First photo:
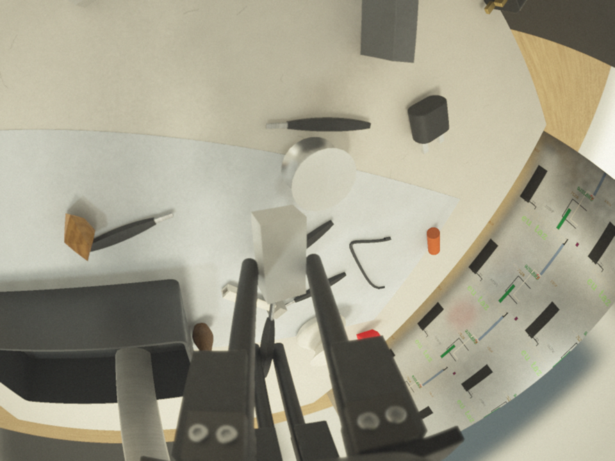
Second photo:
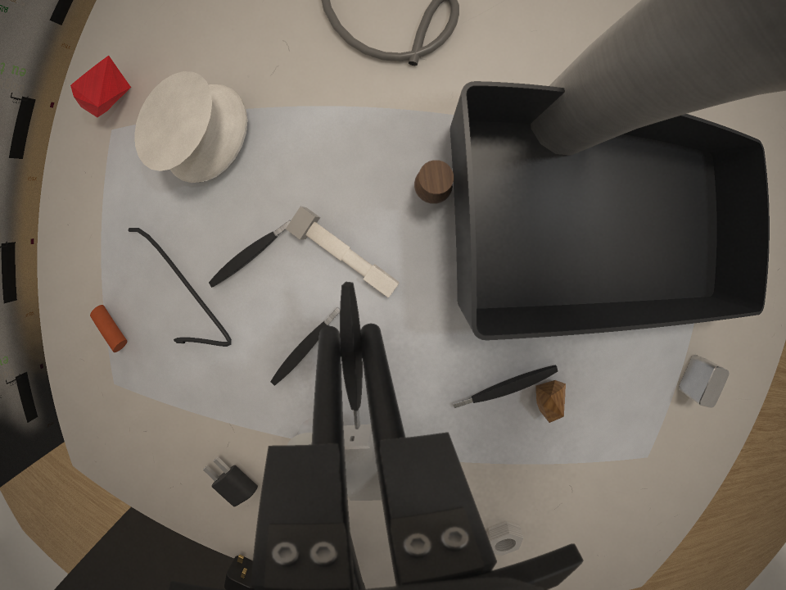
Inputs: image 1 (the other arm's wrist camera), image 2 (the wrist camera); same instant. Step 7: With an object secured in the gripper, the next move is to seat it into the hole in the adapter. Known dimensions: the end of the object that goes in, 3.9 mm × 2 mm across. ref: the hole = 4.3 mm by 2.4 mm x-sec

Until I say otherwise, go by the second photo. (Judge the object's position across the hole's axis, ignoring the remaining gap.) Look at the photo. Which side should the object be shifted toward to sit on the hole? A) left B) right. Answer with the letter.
A

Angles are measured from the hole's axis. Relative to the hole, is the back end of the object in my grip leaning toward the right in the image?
Yes

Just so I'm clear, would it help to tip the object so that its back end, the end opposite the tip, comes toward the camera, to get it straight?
No

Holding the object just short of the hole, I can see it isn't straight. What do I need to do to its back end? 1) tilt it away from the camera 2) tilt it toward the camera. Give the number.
1
